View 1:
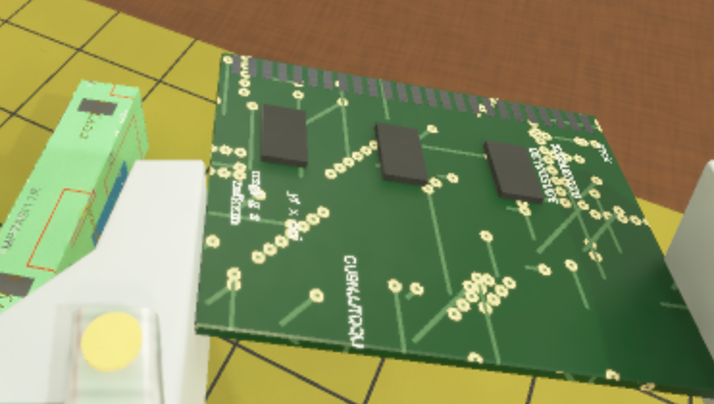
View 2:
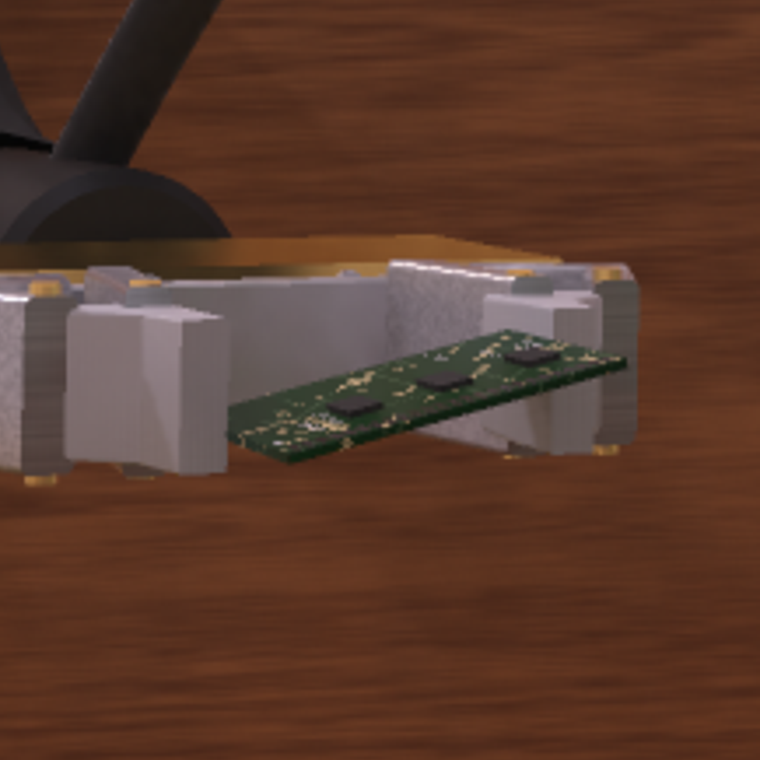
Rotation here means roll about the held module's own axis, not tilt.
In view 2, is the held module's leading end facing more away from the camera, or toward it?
toward
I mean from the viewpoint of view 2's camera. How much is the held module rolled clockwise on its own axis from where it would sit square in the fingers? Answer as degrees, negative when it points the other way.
-12
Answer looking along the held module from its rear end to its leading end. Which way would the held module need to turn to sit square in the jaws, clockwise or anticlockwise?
anticlockwise
